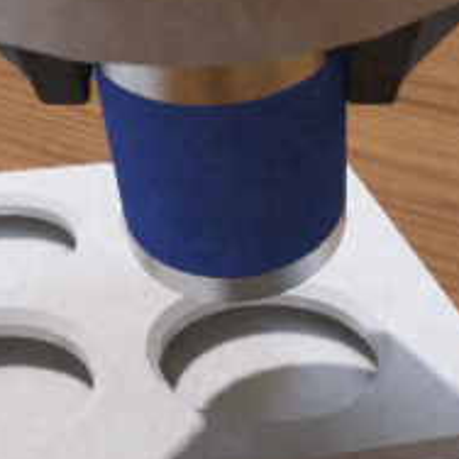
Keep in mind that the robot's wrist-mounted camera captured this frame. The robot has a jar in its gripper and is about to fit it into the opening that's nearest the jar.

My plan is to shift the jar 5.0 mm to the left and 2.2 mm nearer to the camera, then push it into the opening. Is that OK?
No. That move goes the wrong way. Tilt the jar's top 3.5° to the right and 19.2° further from the camera, pivoting on its leading end. Move the jar 5.0 mm to the right and 2.2 mm nearer to the camera. Then guide it straight in.
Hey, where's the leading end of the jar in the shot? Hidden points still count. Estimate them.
(237, 224)
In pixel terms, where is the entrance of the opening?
(268, 341)
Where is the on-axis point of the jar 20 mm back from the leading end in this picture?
(227, 129)
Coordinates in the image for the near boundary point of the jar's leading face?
(238, 300)
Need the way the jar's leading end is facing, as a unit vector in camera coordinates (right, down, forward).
[0.06, 0.77, 0.63]
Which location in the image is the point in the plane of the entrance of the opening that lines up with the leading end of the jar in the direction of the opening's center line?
(238, 333)
